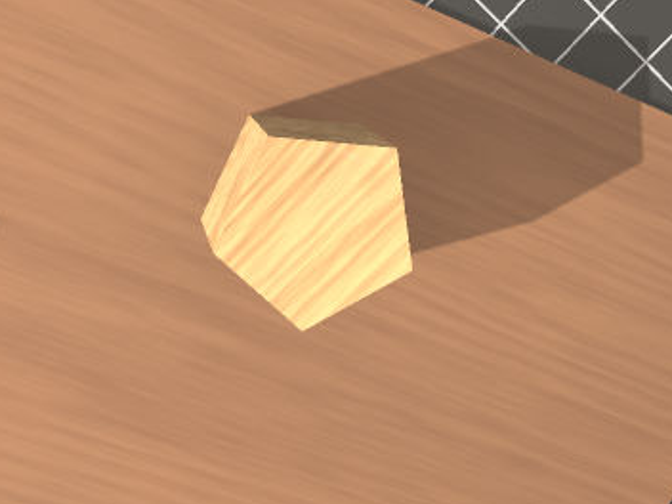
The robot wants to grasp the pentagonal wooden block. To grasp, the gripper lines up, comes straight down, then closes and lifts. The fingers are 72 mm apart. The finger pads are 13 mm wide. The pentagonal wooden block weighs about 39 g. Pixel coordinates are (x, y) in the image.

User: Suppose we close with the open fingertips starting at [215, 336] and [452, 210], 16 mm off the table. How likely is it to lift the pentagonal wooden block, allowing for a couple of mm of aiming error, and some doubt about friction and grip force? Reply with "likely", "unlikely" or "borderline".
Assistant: likely
